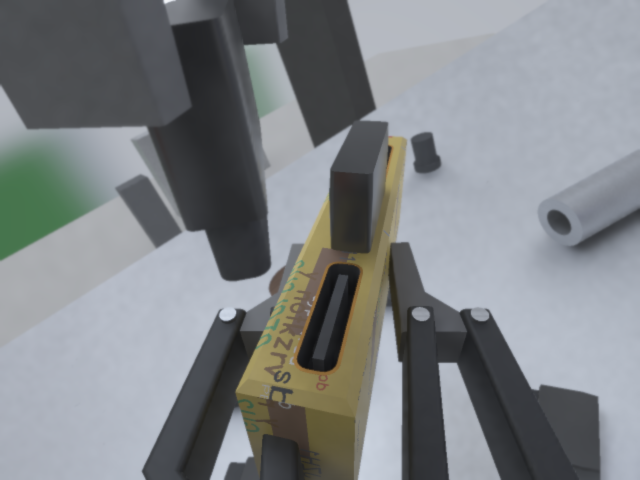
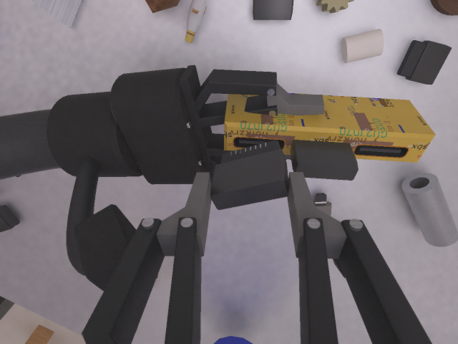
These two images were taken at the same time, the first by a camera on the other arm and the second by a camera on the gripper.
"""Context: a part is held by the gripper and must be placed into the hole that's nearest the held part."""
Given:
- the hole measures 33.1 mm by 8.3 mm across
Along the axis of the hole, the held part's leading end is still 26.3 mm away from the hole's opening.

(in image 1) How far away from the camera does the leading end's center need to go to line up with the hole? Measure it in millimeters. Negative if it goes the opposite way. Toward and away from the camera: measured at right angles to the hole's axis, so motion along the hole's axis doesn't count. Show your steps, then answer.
Image 1: leading end at (246, 221), hole at (332, 309)
Image 2: leading end at (250, 152), hole at (258, 143)
Let g be the gap along the axis, d the offset away from image 1's camera, and s the offset to the right in image 1
s ≈ -15.5 mm
In image 1 it looks 16.2 mm out along the axis: 0.69 g + 0.72 d + 0.09 s = 16.2
In image 2 it looks -4.7 mm across the axis (right is positive): 0.97 d + 0.24 s = -4.7
Solving: g = 26.6 mm, d = -1.0 mm
Answer: 1.0
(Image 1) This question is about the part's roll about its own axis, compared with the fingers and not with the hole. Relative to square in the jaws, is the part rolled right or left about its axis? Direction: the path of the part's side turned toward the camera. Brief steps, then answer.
Across its leading end, its midline runs from (224, 225) to (267, 217)
Square in the fingers, that would run from (225, 221) to (266, 221)
So it's rolled about 18° right
Answer: right
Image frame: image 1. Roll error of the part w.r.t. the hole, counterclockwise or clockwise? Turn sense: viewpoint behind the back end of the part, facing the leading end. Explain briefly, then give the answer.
Across its leading end, its midline runs from (224, 225) to (267, 217)
Matched to the hole, that would run from (226, 220) to (266, 222)
So it's rolled about 23° counterclockwise
Answer: counterclockwise
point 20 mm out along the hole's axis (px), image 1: (330, 238)
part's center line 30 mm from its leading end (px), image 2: (248, 189)
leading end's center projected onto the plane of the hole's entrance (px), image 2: (250, 125)
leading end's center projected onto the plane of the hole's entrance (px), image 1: (263, 320)
